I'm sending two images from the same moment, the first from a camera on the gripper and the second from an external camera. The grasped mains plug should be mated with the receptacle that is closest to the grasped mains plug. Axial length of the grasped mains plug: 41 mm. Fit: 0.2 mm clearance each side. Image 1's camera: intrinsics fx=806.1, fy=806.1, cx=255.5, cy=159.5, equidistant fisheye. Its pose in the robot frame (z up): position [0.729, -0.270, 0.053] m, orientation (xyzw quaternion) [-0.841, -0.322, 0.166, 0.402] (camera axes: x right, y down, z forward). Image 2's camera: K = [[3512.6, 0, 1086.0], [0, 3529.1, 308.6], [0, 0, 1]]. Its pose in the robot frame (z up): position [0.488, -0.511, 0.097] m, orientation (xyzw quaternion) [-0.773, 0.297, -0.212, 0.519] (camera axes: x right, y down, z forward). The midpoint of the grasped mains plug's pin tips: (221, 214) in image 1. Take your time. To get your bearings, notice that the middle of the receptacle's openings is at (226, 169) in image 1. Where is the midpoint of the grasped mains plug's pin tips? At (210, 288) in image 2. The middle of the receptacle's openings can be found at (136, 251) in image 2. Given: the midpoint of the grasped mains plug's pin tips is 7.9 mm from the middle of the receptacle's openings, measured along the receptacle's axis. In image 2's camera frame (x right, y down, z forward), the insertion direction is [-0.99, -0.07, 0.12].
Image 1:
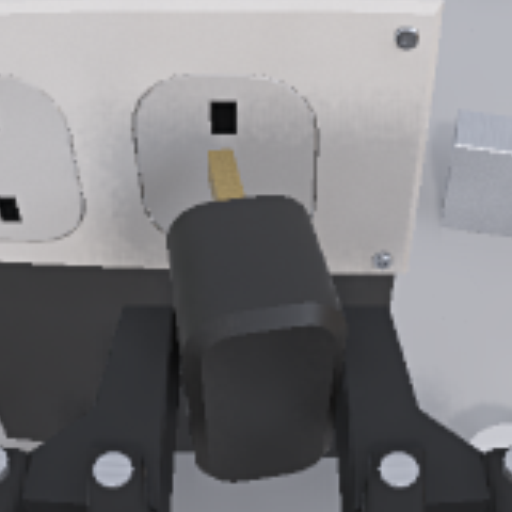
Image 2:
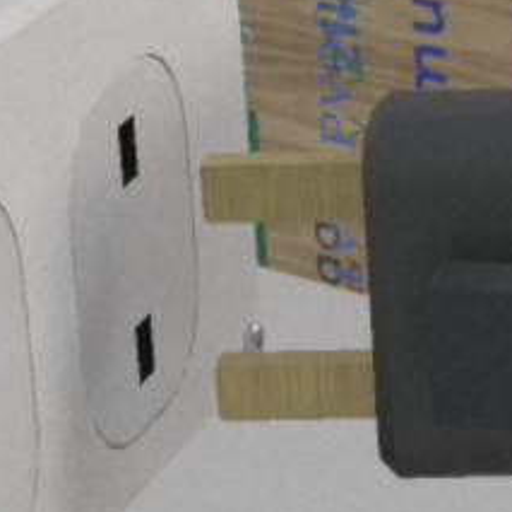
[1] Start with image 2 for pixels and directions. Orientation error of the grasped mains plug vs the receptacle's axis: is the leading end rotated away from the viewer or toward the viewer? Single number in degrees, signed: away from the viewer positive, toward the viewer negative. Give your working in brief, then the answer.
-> If it were straight, the grasped mains plug would be seen about 69° from end-on
It's seen about 82° from end-on
Its tail end leans 82 - 69 = 13° away from the viewer, so its leading end points toward the viewer
Answer: -13
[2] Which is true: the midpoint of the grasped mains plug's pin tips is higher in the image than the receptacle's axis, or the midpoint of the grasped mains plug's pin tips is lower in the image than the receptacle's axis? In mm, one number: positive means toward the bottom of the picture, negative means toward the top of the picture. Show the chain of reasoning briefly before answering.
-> Leading end at (210, 288), receptacle at (136, 251)
Gap along the axis ≈ 7.9 mm
Pushed straight in, it lands at (138, 283)
Its miss has a component of 32.1 px toward the bottom of the picture
Scale that way ≈ 9.62 px/mm
Offset = 32.1 / 9.62 = 3.3 mm
Answer: 3.3
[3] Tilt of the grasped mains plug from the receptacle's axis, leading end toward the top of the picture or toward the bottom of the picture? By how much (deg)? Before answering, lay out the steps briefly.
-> Leading end at (210, 288)
20 mm back along its center line: (405, 285)
If it were straight, that would be at (396, 301)
The difference has a component of 17.0 px toward the top of the picture
At about 9.63 px/mm, that's 17.0 / 9.63 = 1.8 mm
Its tail end leans asin(1.8 / 20) = 5° that way, so its leading end points toward the bottom of the picture
Answer: down, 5 degrees
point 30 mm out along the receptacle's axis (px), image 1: (210, 297)
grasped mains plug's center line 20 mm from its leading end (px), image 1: (241, 300)
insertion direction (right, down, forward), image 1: [0.05, -0.62, 0.78]
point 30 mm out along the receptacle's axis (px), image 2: (415, 270)
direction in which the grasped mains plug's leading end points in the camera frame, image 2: [-0.99, 0.02, -0.10]
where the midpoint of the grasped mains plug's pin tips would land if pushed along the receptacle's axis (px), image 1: (225, 184)
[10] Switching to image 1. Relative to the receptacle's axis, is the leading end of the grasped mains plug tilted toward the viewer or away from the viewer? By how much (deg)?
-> away, 2 degrees
